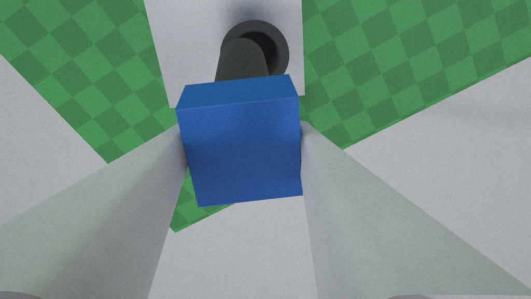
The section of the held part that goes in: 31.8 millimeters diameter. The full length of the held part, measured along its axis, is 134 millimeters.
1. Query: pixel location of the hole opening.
(254, 56)

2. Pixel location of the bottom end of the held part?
(241, 60)

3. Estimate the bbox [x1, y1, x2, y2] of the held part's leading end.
[222, 40, 261, 79]

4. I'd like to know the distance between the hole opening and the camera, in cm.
25.4 cm

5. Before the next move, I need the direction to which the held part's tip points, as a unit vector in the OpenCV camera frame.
[-0.07, -0.49, 0.87]

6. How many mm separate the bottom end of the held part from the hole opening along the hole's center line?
Hard to tell when looking along the axis: roughly 0 to 21 mm. A look from the side would help.

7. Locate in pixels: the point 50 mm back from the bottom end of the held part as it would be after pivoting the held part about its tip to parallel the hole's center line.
(239, 84)

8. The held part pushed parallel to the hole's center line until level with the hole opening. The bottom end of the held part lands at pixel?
(242, 58)

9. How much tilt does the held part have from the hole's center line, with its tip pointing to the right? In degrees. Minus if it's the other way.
-2

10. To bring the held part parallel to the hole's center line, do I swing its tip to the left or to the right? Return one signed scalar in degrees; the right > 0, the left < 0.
2

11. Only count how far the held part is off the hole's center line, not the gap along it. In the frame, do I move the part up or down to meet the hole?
up

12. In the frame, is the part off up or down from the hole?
down
